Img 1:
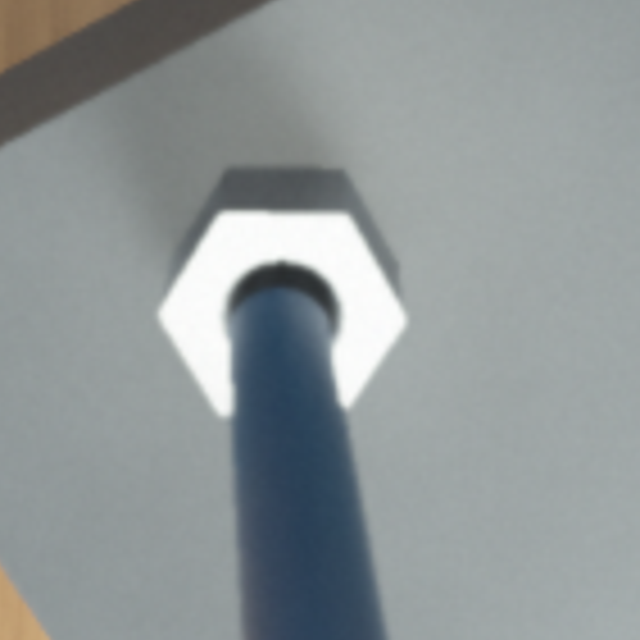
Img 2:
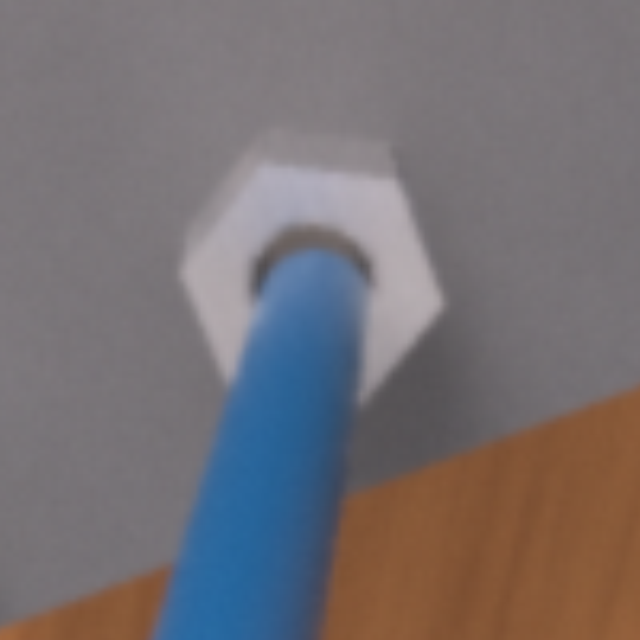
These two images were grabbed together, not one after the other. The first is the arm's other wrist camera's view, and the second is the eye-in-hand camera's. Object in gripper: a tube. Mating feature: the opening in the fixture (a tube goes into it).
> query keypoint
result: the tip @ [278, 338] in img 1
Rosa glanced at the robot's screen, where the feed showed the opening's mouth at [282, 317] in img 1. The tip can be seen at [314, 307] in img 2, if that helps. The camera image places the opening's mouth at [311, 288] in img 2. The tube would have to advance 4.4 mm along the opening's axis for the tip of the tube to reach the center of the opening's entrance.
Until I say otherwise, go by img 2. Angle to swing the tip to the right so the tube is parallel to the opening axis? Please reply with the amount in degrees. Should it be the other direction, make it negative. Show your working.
Tip at [314, 307]
50 mm back along its center line: [252, 577]
If it were straight, that would be at [314, 584]
The difference has a component of 62.1 px to the left
At about 20.1 px/mm, that's 62.1 / 20.1 = 3.1 mm
Its back end leans asin(3.1 / 50) = 4° that way, so its tip points to the right
=> -4
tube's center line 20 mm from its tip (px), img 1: [292, 457]
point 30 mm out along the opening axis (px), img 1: [275, 500]
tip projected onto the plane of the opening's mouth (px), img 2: [314, 290]
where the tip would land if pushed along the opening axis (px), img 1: [279, 316]
